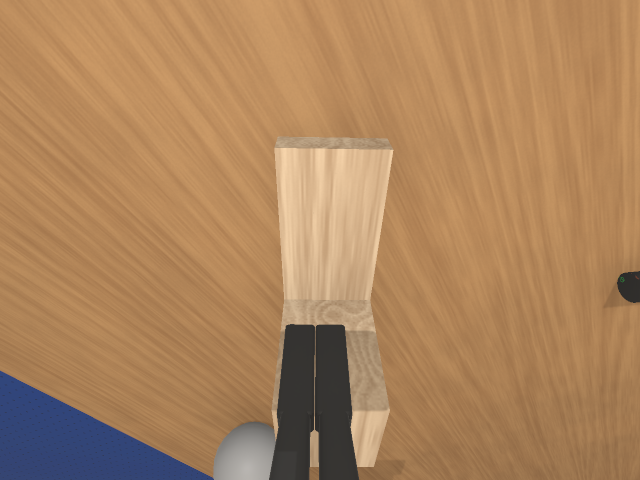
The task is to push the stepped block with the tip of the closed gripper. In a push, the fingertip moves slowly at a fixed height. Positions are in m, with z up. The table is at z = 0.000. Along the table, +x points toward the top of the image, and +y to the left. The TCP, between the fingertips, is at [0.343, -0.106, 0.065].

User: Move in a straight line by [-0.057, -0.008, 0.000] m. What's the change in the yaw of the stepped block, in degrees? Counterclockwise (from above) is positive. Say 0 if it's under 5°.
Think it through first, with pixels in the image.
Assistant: The push goes from [315, 334] to [335, 420].
In the image, it goes mostly down.
The center of mass is at [327, 338]. Projected to the push's height, it's at [329, 413].
The push's line passes through the center of mass.
Pushing down, through the center of mass, slides it with almost no turn.
Answer: 0

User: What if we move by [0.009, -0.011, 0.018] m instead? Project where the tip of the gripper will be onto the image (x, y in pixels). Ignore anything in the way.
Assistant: [357, 370]

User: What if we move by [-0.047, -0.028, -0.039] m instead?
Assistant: [372, 330]

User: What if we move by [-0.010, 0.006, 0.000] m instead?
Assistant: [297, 353]

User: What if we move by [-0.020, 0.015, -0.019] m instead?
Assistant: [279, 327]

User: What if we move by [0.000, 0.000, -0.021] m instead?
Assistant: [315, 287]

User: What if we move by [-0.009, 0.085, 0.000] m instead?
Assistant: [60, 352]

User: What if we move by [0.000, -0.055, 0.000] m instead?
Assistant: [486, 333]

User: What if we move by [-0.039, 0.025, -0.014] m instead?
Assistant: [257, 367]
